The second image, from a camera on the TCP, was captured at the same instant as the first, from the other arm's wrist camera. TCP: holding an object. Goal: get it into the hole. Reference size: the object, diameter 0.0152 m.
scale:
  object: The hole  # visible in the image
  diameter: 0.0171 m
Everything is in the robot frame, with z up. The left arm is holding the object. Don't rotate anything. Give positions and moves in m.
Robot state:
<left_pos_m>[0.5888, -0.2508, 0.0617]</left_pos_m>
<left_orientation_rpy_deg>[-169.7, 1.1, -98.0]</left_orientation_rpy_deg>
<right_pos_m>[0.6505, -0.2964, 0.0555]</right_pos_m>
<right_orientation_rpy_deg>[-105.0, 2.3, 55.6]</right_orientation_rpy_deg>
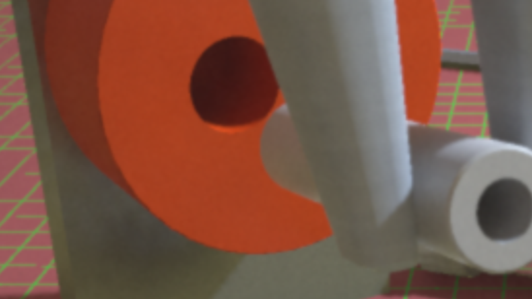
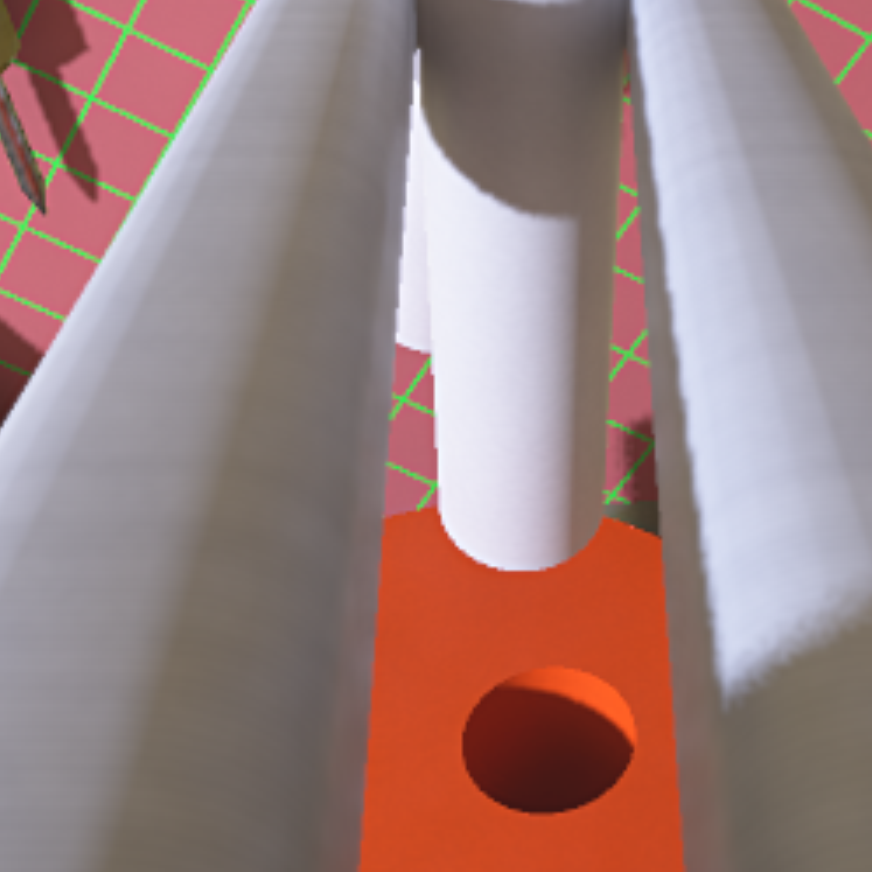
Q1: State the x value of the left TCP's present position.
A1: 0.5888 m
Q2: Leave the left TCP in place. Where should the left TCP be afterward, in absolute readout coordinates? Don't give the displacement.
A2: [0.5888, -0.2508, 0.0617]
